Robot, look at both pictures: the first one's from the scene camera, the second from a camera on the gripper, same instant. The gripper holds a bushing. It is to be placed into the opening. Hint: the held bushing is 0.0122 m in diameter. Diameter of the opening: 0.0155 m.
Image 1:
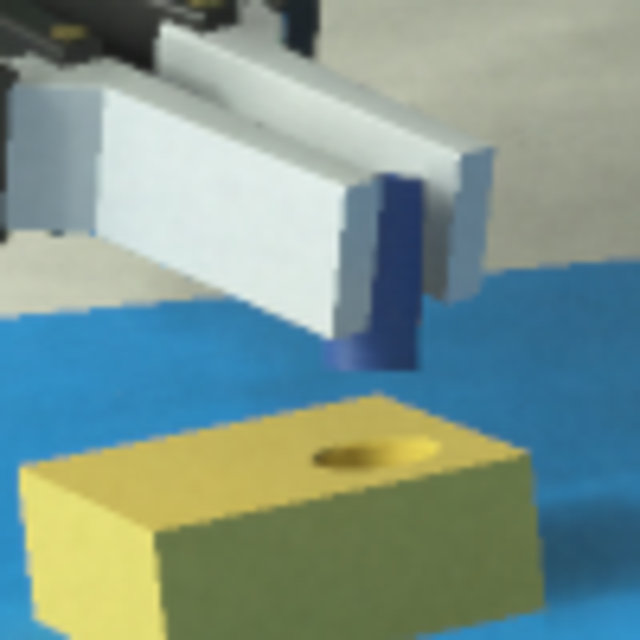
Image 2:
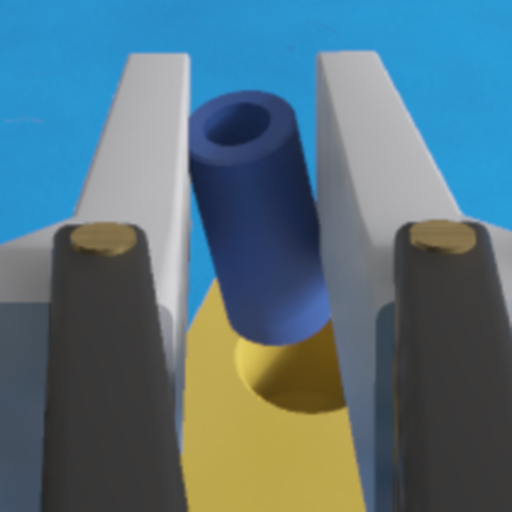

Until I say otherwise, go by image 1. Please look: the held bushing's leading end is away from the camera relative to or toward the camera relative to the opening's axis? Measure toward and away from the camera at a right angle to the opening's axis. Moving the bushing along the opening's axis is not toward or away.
Away
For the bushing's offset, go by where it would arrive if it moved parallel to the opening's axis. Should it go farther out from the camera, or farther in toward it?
Farther in toward the camera, 4 mm.
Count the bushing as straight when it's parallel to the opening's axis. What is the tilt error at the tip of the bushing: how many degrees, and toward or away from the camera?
8.0° toward the camera
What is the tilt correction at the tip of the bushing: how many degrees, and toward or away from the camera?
8.0° away from the camera
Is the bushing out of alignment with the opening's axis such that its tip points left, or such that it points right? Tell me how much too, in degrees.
Left, 7.5°
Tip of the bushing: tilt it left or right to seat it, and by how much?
Right by 7.5°
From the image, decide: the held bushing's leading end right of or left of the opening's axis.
Right
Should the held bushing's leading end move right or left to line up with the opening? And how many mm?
Left, 1 mm
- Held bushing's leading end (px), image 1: (371, 367)
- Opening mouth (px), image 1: (375, 453)
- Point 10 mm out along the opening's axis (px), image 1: (367, 376)
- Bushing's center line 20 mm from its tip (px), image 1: (376, 210)
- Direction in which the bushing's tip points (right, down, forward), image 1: [-0.03, 1.00, 0.09]
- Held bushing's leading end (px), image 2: (280, 303)
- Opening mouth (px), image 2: (307, 357)
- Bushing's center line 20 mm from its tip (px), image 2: (245, 158)
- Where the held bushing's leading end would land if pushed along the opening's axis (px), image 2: (280, 373)
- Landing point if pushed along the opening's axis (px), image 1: (379, 445)
